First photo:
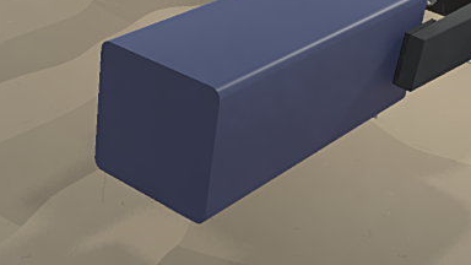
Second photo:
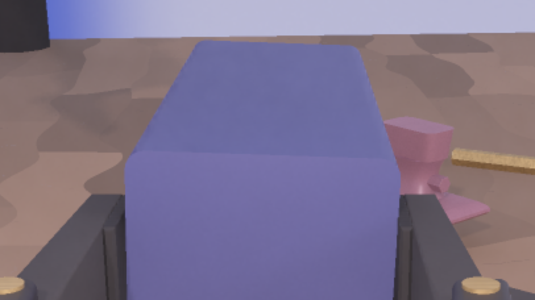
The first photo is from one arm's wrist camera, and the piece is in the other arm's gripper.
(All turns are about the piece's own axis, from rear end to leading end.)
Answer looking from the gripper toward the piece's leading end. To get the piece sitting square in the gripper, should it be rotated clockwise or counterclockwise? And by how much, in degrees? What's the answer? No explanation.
Counterclockwise, 2 deg
